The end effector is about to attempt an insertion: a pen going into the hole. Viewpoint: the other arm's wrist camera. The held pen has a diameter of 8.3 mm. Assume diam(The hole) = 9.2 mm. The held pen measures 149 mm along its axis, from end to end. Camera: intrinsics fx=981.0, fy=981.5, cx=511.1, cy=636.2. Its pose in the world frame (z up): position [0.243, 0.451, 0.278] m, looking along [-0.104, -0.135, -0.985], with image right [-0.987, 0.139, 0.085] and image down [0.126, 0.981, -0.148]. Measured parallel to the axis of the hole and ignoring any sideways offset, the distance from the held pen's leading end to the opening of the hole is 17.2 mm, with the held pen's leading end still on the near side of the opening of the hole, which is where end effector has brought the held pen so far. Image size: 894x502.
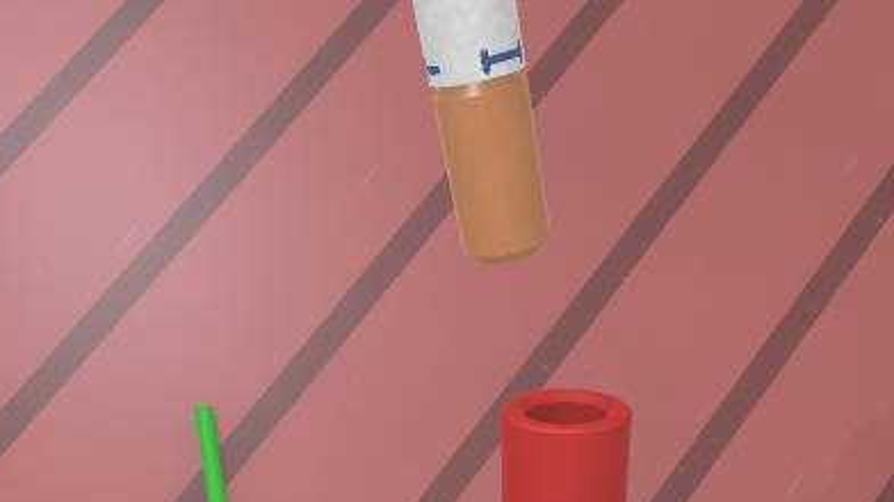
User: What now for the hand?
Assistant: Swing the pen's tail end 10° right and 5° to the far side, pivoting on its leading end. Shift the pen 6.0 mm right and 7.1 mm to the far side. Then push it straight in.
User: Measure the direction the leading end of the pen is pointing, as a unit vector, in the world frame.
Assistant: [-0.14, 0.73, -0.67]
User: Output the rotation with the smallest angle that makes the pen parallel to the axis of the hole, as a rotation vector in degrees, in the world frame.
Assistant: [3, -7, -8]
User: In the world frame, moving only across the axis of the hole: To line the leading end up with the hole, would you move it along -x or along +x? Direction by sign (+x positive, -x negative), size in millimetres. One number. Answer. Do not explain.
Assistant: -7.1
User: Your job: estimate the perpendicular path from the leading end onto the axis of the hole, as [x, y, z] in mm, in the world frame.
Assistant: [-7.1, -3.5, -4.7]
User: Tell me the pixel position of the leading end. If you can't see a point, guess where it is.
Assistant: x=508, y=253
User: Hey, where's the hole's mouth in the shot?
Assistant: x=566, y=407
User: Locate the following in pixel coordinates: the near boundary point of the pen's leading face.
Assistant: x=508, y=262
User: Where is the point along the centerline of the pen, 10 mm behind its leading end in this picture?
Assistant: x=488, y=137
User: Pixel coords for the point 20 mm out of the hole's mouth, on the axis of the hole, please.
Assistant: x=571, y=210
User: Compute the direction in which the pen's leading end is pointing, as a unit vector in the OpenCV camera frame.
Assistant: [0.18, 0.80, 0.58]
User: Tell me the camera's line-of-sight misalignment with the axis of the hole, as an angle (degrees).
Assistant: 72
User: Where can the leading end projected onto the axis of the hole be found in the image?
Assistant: x=570, y=239
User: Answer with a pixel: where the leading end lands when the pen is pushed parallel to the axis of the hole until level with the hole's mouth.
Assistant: x=509, y=429
